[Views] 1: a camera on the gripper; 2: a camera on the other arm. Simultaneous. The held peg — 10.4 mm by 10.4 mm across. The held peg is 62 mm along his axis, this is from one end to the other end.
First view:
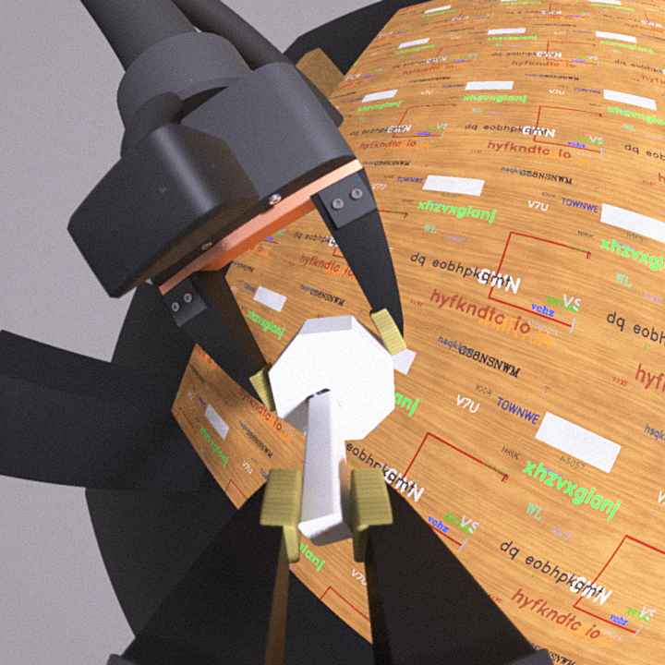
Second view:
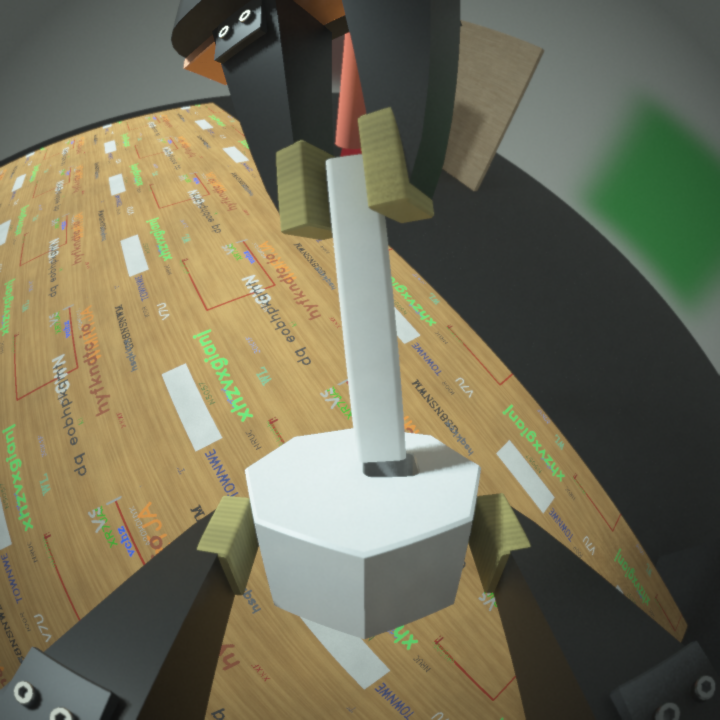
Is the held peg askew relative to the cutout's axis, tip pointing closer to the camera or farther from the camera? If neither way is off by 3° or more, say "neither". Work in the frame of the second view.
neither
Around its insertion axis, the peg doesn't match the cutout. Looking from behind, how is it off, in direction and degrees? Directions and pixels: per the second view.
Clockwise by 5°
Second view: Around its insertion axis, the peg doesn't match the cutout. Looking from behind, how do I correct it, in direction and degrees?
Counter-clockwise by 5°
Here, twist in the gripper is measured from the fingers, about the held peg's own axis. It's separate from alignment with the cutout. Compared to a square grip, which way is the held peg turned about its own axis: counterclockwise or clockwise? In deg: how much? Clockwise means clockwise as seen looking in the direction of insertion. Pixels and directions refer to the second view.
24° counterclockwise
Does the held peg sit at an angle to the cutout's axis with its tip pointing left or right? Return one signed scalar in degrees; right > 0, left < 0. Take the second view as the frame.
+5
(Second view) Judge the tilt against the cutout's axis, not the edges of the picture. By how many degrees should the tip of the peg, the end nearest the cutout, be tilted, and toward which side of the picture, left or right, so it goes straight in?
5° to the left
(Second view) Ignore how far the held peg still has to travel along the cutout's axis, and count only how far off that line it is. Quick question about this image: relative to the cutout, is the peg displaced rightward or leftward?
It's displaced leftward.
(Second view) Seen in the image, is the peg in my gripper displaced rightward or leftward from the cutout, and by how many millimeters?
Leftward, 1.9 mm
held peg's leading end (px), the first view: (325, 405)
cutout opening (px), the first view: (322, 404)
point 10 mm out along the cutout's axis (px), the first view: (320, 417)
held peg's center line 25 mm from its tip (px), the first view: (325, 442)
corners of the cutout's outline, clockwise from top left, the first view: (303, 398), (328, 387), (342, 409), (317, 420)
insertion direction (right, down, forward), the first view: [0.07, -0.29, 0.95]
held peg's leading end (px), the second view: (382, 451)
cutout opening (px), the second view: (390, 463)
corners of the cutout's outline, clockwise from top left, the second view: (364, 452), (412, 451), (420, 475), (364, 476)
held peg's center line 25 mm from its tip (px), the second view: (371, 338)
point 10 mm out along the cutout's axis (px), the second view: (391, 422)
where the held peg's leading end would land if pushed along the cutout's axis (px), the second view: (382, 465)
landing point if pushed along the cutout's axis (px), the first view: (325, 400)
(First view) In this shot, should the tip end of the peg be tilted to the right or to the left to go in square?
It should be tilted to the right.
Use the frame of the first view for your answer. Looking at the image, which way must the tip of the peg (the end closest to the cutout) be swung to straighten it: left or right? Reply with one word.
right
